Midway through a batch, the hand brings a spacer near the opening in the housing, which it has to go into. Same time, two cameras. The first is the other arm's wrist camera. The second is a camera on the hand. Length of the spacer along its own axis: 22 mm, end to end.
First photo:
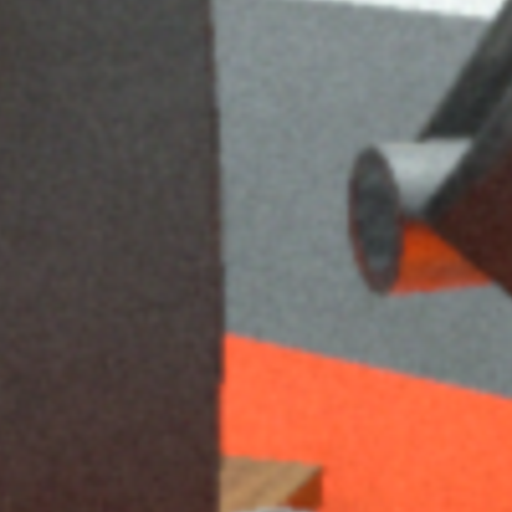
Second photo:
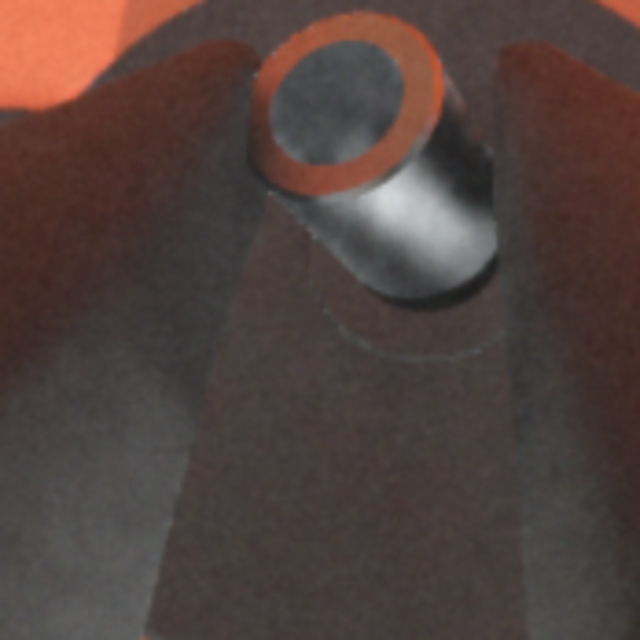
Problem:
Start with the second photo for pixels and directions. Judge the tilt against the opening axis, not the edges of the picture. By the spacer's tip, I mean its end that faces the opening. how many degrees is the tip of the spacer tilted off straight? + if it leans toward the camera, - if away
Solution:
+3°

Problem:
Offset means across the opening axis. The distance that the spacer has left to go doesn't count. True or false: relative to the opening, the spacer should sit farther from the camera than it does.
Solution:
True

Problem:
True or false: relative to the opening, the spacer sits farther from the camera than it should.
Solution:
False

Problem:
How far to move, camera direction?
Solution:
6 mm away from the camera.

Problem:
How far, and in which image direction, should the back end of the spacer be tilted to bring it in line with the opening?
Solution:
12° to the right

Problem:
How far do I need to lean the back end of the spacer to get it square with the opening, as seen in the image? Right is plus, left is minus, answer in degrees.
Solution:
12°

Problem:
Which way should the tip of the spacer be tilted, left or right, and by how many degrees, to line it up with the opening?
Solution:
Left, 12 degrees
